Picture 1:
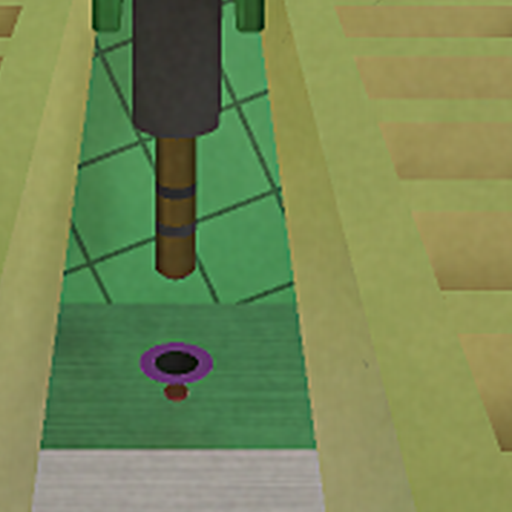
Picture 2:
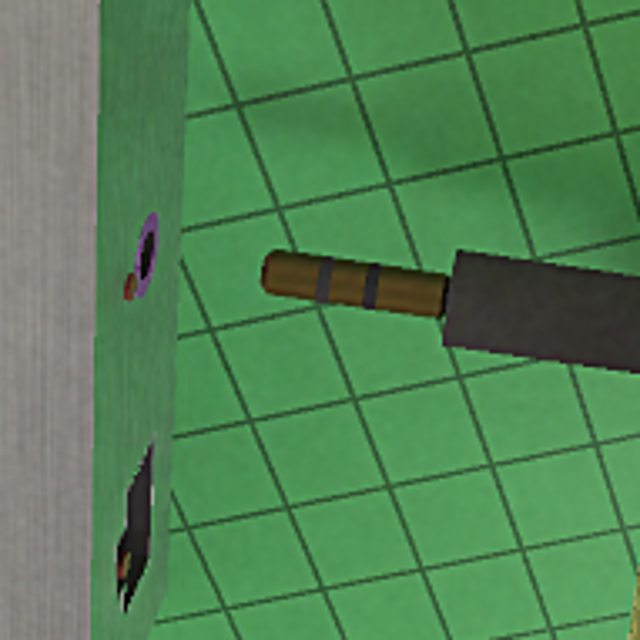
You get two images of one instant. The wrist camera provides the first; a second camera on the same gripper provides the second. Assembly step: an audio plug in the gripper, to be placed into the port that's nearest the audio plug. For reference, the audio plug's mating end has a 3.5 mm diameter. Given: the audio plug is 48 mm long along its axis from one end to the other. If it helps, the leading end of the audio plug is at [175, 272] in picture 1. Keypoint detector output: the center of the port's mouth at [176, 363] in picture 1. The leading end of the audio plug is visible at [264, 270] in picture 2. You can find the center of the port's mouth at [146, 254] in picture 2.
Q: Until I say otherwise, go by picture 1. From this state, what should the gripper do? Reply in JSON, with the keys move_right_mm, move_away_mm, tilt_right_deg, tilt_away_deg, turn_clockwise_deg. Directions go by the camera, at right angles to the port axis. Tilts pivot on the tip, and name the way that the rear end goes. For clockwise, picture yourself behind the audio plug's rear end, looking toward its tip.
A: {"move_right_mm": 0.1, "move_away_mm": 0.0, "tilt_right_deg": 0, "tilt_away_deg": 0, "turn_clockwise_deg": 0}
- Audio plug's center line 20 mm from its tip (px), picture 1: [177, 53]
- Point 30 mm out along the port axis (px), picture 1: [177, 39]
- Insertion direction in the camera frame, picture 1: [0.00, 0.97, 0.25]
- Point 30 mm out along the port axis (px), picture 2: [545, 312]
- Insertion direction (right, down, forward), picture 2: [-0.99, -0.15, -0.08]
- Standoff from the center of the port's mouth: 8.7 mm
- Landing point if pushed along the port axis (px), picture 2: [146, 253]
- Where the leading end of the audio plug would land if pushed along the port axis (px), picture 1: [175, 363]
